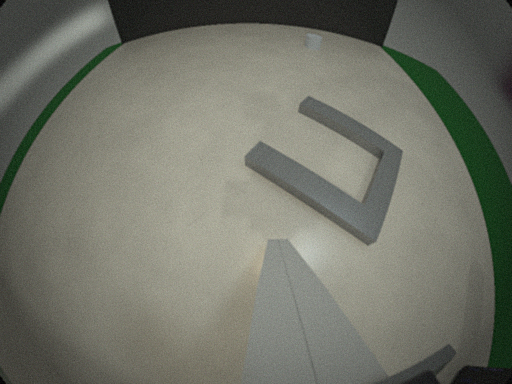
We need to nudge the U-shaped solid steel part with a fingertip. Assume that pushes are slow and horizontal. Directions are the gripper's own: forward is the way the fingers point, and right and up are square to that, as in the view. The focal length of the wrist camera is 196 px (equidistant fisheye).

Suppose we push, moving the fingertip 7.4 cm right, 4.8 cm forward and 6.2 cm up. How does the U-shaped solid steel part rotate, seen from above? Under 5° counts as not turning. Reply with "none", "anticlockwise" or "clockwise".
none
